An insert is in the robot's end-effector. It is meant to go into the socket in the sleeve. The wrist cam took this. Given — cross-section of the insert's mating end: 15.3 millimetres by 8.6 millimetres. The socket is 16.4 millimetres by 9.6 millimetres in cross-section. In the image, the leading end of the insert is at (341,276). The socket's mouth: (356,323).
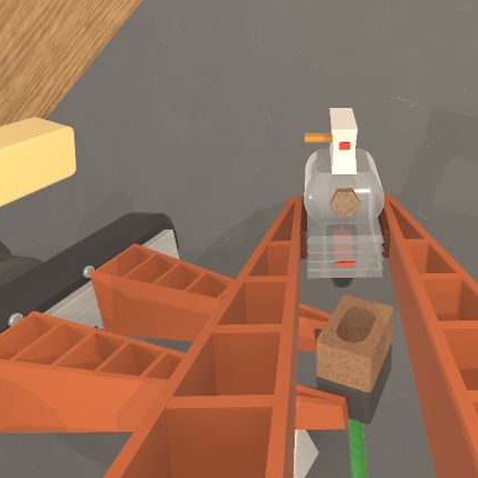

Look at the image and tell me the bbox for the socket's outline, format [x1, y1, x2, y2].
[336, 306, 376, 342]
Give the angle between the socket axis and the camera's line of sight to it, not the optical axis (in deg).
51.5°
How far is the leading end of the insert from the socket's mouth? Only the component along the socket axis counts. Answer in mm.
16.6 mm
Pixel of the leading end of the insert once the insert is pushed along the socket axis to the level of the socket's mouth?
(341,325)
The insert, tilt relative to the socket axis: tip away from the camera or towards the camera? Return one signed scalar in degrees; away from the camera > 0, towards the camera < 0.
0.5
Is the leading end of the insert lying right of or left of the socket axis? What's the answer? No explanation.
left
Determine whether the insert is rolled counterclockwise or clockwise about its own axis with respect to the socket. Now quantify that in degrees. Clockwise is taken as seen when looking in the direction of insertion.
counterclockwise, 23.8°
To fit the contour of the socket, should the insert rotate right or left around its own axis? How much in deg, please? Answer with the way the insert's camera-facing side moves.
left, 23.8°
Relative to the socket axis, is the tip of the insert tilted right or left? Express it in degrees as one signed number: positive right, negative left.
-0.2
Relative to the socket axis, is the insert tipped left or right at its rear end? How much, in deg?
right, 0.2°
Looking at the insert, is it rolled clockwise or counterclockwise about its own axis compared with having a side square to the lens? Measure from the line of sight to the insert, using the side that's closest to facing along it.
counterclockwise
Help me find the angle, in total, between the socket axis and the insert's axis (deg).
0.6°
